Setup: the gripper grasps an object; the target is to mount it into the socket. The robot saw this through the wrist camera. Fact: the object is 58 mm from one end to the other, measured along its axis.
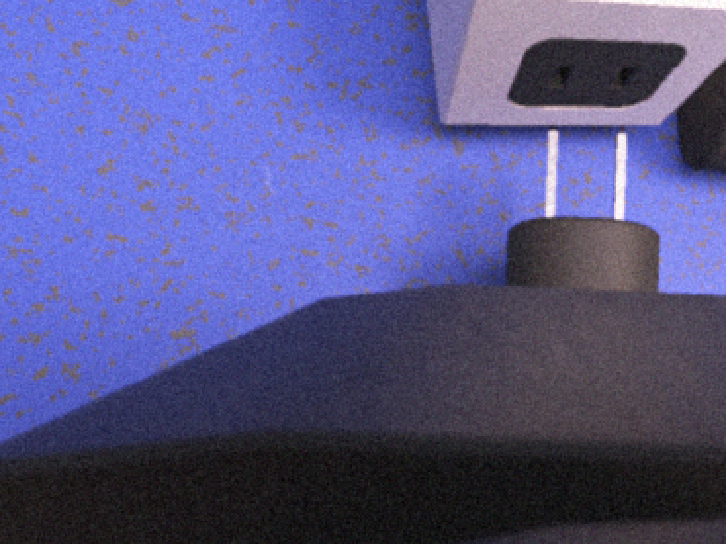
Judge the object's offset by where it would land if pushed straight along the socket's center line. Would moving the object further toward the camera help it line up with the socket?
No
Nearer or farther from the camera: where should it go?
farther
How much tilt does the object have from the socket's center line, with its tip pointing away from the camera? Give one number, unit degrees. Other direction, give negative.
-0.5
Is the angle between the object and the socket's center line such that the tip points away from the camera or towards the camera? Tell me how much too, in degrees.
Towards, 0.5 deg
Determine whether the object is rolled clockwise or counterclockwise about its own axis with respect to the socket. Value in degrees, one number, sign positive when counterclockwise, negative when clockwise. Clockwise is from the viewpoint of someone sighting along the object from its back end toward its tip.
15.9
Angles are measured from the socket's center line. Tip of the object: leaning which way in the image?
Right
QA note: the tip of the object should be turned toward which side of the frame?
Left
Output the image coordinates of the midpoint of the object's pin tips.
(587, 137)
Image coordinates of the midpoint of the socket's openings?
(593, 77)
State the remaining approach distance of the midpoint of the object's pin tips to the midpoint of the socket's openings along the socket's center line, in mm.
12 mm
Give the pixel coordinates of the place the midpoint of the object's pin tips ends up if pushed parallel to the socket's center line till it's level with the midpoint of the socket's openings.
(578, 76)
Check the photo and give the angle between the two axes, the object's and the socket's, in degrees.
9.6 deg
